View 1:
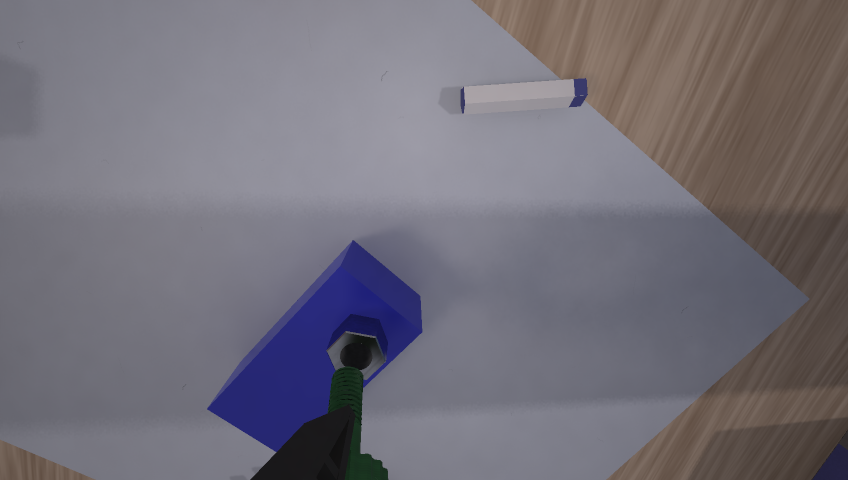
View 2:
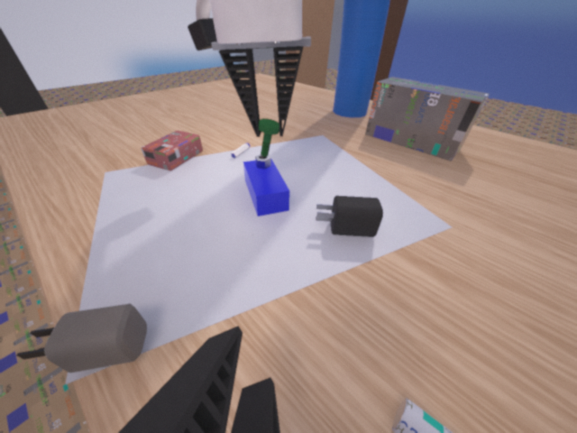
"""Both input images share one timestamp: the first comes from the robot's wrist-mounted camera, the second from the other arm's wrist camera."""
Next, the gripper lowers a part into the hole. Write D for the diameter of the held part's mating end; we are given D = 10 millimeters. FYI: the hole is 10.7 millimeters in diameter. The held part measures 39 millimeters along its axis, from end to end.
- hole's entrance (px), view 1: x=356, y=356
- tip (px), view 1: x=347, y=376
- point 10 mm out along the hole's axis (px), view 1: x=351, y=377
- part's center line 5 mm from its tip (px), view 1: x=346, y=389
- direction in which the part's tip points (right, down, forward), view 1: [-0.11, -0.48, 0.87]
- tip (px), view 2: x=264, y=154
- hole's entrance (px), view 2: x=262, y=157
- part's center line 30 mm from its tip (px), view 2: x=268, y=131
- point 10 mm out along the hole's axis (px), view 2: x=262, y=149
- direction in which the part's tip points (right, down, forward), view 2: [-0.23, 0.73, 0.65]
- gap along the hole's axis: 5.2 mm
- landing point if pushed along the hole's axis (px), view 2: x=264, y=158
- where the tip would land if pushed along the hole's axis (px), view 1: x=350, y=366

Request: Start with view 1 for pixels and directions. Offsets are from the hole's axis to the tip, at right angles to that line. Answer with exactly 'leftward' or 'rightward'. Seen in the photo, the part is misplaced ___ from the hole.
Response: leftward

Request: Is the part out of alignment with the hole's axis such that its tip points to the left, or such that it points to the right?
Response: left

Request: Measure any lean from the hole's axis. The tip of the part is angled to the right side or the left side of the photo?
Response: It is angled to the left side.

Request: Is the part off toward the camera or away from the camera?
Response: away from the camera

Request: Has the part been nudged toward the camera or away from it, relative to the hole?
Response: Away from it

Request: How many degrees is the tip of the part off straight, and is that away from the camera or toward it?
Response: 9°, toward the camera

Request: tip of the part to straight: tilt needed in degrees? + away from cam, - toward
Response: +9°
